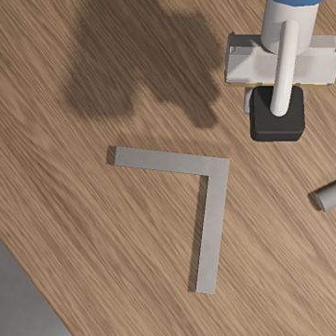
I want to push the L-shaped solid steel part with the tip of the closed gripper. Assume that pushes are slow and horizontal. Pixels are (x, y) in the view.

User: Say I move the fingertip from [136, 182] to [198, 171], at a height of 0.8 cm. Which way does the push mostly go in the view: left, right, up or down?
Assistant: right

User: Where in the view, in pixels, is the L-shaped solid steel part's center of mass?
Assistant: [191, 199]

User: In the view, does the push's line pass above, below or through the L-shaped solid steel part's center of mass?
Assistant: Above it

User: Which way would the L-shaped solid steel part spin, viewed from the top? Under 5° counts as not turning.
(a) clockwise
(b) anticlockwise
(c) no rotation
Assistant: a
